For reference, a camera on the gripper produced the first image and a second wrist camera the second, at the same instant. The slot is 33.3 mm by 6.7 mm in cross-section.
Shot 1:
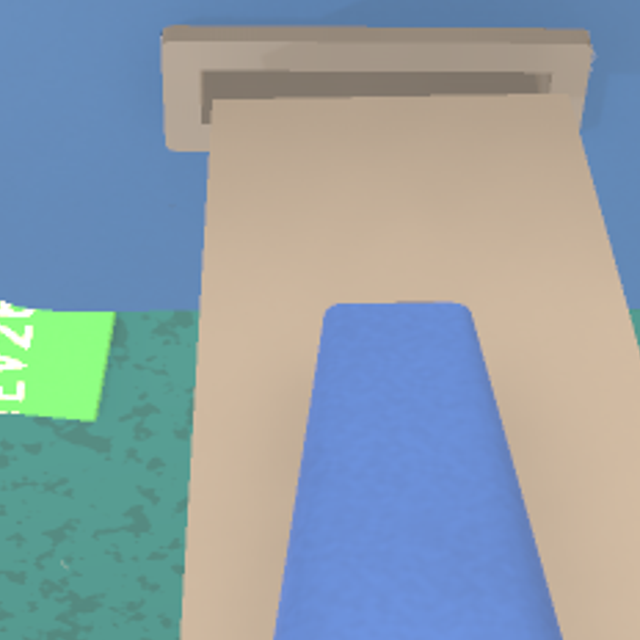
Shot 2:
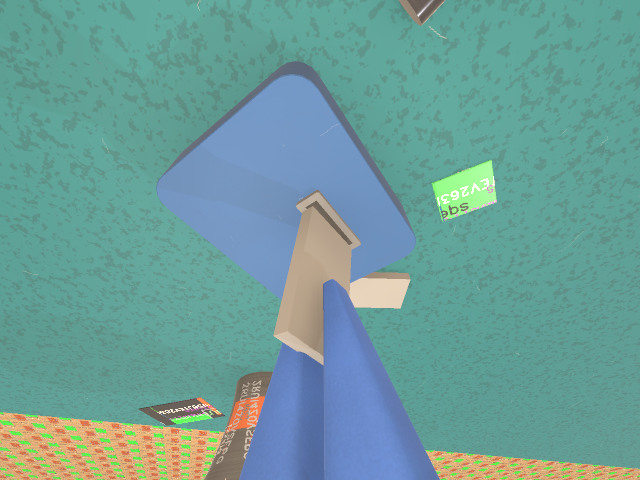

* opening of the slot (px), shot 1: (375, 98)
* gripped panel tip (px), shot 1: (390, 124)
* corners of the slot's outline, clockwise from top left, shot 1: (199, 70), (552, 72), (544, 125), (201, 124)
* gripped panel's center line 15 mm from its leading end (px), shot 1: (400, 219)
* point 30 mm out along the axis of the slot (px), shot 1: (392, 337)
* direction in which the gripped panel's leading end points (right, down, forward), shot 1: [-0.06, -0.52, 0.85]
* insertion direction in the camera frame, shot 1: [-0.05, -0.65, 0.76]
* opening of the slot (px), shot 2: (330, 226)
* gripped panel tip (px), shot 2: (328, 230)
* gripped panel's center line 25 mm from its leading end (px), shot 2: (323, 268)
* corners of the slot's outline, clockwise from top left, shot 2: (305, 207), (316, 200), (352, 243), (342, 248)
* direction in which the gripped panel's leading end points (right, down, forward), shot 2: [0.11, -0.69, 0.71]
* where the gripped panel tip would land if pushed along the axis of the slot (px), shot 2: (327, 225)
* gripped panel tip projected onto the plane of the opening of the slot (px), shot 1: (388, 94)
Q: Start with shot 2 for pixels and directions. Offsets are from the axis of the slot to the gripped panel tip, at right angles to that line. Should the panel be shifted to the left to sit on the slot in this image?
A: No
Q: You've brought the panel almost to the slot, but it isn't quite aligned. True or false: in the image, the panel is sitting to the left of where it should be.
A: True
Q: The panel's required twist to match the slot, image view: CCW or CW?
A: CW
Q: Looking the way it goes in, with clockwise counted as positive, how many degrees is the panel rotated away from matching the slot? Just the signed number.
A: -2
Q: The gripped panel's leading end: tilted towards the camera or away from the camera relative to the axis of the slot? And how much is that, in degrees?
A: 5° towards
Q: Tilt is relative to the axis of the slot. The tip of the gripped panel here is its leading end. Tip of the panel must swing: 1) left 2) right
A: 1
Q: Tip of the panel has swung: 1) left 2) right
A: 2
